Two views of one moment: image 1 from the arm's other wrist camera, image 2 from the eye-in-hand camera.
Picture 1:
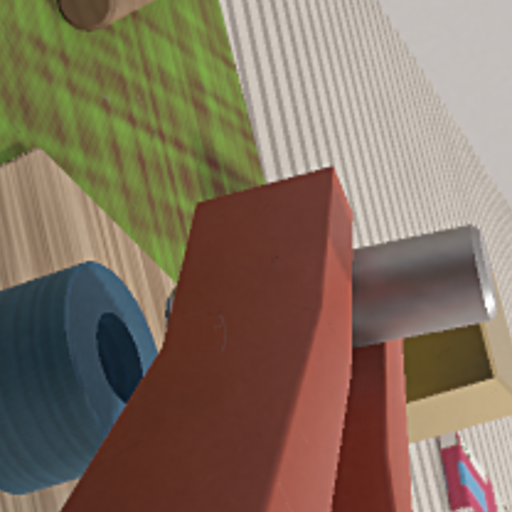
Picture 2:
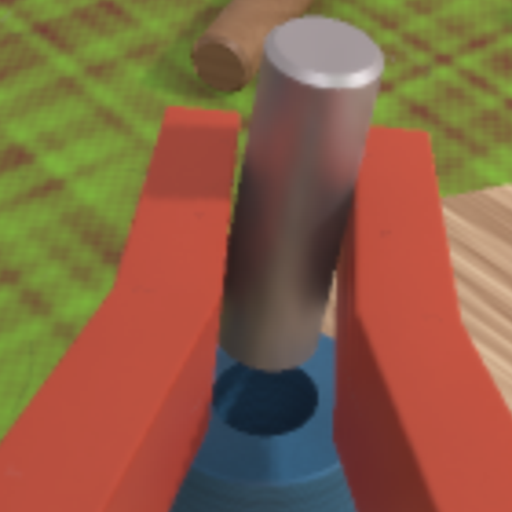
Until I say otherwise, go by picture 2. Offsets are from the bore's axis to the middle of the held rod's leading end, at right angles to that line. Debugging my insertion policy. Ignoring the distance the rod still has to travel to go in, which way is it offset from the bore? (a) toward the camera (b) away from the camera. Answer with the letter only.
b
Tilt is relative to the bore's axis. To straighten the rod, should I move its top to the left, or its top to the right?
Top to the left
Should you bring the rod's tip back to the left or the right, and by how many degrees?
The right, 7°
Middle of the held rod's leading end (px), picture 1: (179, 334)
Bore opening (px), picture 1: (120, 358)
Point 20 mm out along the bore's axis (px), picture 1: (274, 309)
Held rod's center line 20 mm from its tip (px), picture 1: (343, 300)
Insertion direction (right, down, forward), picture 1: [-0.92, 0.31, 0.25]
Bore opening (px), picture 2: (265, 396)
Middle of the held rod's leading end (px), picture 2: (264, 337)
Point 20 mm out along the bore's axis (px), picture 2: (270, 253)
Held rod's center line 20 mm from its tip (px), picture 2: (295, 189)
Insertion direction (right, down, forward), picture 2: [-0.04, 0.81, 0.58]
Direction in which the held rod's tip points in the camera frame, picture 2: [-0.16, 0.80, 0.57]
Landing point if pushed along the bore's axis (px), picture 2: (262, 391)
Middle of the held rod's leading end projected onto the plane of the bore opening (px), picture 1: (120, 352)
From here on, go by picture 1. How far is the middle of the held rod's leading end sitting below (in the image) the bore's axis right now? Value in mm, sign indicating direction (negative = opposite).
-0.6
